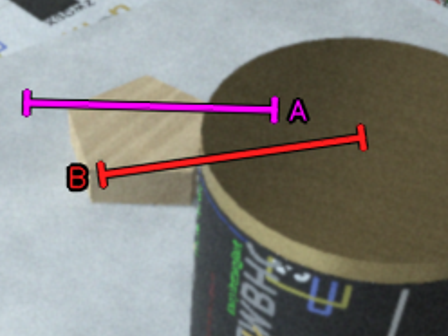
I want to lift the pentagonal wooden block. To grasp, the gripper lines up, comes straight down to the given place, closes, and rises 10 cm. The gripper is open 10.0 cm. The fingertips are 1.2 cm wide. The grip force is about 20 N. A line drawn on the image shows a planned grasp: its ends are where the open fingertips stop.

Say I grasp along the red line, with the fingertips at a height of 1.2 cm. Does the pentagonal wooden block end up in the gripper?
No
